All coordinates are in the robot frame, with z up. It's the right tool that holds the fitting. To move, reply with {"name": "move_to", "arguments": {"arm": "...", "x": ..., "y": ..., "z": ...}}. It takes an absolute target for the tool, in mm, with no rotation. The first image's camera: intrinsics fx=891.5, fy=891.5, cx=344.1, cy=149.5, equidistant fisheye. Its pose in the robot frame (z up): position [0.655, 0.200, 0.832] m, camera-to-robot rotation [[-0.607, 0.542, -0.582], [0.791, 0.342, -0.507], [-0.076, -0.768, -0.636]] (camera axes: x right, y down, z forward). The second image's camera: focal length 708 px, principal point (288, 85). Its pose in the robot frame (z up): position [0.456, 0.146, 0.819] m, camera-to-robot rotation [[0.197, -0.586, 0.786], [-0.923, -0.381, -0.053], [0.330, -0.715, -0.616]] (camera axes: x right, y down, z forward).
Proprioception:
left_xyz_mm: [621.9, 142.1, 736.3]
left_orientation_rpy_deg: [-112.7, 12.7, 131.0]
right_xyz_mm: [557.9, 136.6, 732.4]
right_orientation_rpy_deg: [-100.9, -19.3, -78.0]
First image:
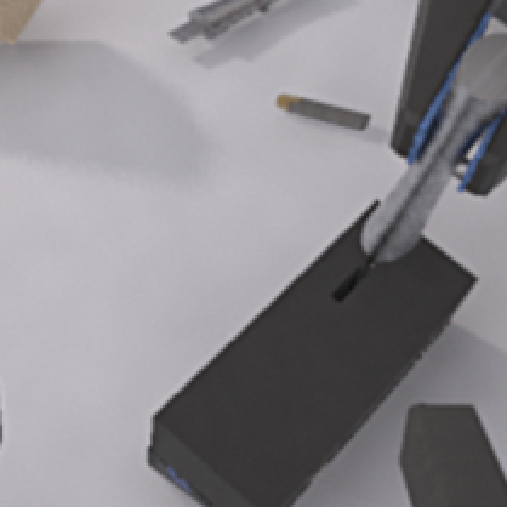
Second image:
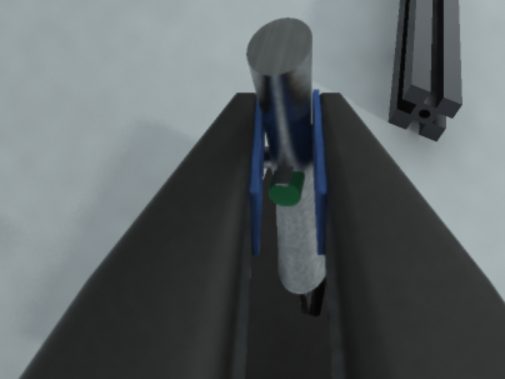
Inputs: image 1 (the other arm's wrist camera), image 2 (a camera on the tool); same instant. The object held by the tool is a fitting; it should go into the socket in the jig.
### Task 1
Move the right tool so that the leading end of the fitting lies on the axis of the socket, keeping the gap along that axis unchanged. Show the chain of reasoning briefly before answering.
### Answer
Now at [557.9, 136.6, 732.4]
Move by [5.6, -1.1, 0.4]
x: 557.9 + 5.6 = 563.5
y: 136.6 - 1.1 = 135.5
z: 732.4 + 0.4 = 732.8
Final answer: {"name": "move_to", "arguments": {"arm": "right", "x": 563.5, "y": 135.5, "z": 732.8}}
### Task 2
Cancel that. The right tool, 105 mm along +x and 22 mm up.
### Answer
{"name": "move_to", "arguments": {"arm": "right", "x": 662.9, "y": 136.6, "z": 754.4}}
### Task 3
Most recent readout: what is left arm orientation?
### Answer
[-112.7, 12.7, 131.0]
